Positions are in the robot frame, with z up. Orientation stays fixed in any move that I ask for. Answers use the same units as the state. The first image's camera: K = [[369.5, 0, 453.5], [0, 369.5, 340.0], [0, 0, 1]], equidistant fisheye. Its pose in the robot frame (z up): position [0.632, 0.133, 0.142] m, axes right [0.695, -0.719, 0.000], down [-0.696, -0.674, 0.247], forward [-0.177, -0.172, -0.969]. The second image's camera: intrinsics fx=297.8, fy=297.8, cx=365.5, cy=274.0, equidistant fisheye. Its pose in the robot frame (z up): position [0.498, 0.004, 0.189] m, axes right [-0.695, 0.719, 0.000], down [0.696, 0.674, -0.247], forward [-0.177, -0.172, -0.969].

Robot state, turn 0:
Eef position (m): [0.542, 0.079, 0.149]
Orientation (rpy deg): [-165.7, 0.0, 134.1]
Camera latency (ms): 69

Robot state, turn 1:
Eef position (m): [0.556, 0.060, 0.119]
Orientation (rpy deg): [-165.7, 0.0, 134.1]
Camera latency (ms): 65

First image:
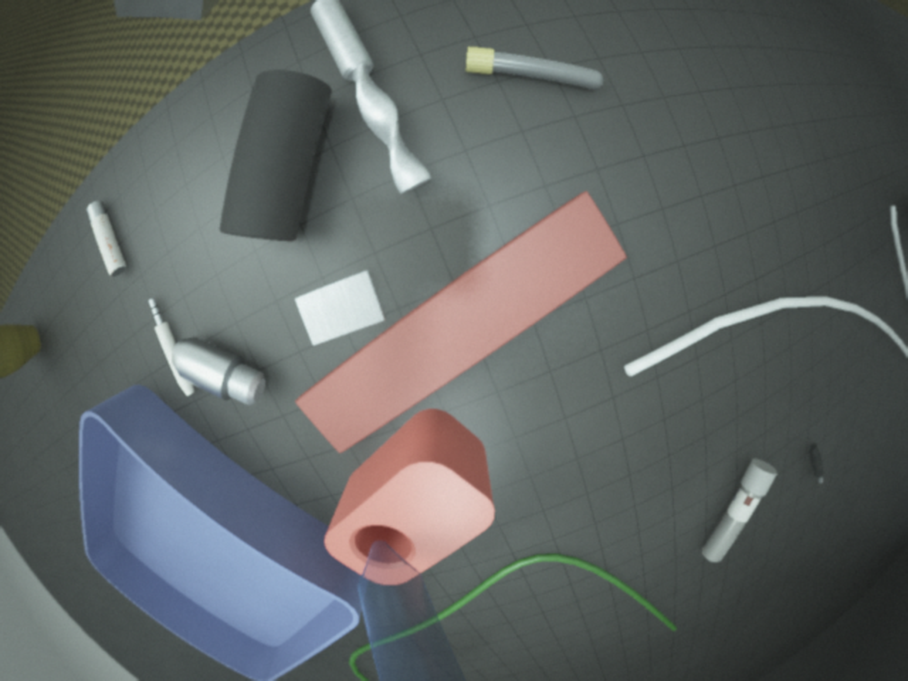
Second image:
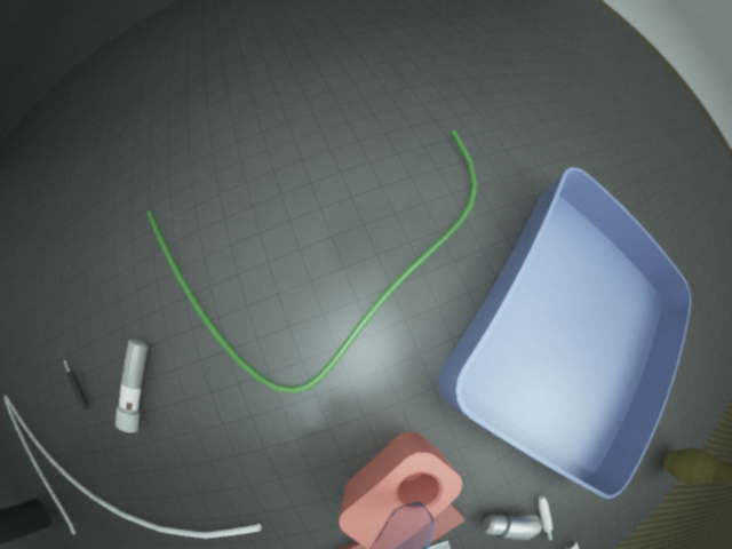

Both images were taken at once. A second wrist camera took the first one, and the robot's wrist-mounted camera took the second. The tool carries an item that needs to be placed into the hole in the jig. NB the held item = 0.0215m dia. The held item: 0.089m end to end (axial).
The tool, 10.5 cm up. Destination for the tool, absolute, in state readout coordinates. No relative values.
[0.556, 0.060, 0.224]

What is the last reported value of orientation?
[-165.7, 0.0, 134.1]

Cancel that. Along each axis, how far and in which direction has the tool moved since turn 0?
[0.014, -0.019, -0.030]
